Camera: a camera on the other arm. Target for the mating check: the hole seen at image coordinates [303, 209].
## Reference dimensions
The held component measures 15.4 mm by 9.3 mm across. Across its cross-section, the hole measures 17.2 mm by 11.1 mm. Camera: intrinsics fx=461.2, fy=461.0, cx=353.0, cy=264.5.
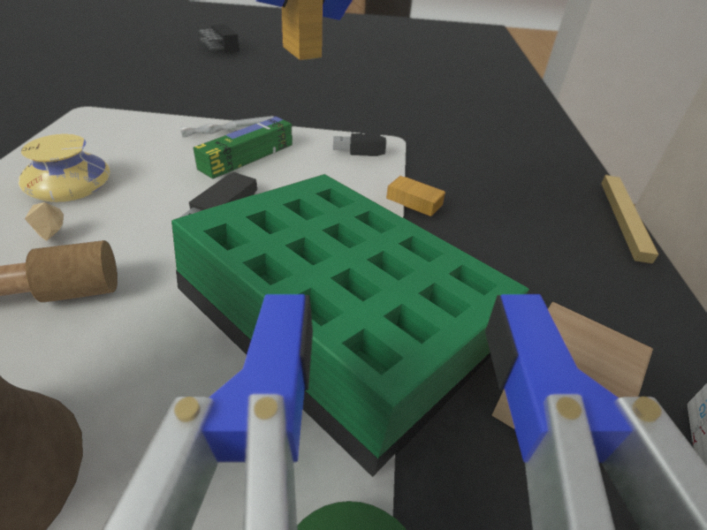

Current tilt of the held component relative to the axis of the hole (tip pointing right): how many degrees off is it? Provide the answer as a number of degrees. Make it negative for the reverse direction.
5
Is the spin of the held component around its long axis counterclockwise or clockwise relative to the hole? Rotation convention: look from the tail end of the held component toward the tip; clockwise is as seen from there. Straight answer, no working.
Clockwise
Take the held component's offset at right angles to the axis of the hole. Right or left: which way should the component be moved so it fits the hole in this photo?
right
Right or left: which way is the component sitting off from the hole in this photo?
left
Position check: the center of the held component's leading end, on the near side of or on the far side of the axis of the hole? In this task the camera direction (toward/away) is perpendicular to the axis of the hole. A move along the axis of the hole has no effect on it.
Far side
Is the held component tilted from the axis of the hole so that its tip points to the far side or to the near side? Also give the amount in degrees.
Far side, 6°
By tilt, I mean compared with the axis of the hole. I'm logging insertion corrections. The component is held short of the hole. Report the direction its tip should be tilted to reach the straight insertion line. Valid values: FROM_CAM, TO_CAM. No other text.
TO_CAM
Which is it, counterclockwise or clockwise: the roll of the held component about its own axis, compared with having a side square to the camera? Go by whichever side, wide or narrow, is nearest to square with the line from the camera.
Counterclockwise
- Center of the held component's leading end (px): (302, 52)
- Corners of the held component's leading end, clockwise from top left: (285, 48), (303, 46), (319, 57), (300, 60)
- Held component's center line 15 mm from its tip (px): (301, 10)
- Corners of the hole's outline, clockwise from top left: (282, 204), (300, 198), (324, 213), (306, 220)
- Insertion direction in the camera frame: [-0.14, 0.80, 0.58]
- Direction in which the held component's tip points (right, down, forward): [-0.06, 0.74, 0.67]
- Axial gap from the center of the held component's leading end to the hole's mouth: 66 mm
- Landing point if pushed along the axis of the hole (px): (291, 202)
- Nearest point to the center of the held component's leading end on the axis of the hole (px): (316, 58)
